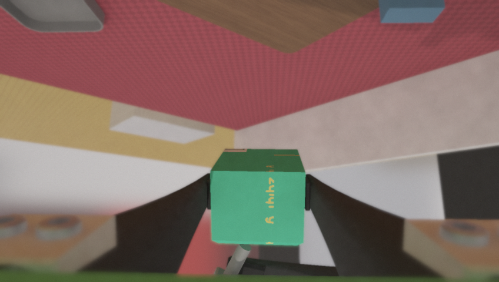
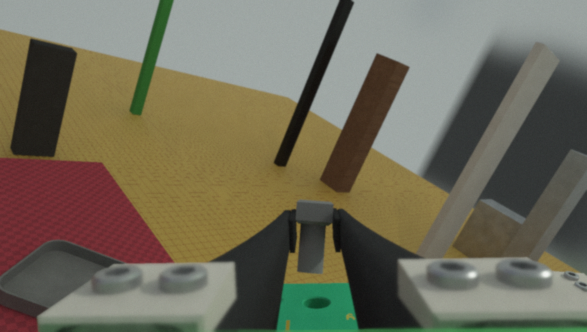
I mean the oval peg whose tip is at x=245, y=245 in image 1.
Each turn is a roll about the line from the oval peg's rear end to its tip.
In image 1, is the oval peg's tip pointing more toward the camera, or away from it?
toward
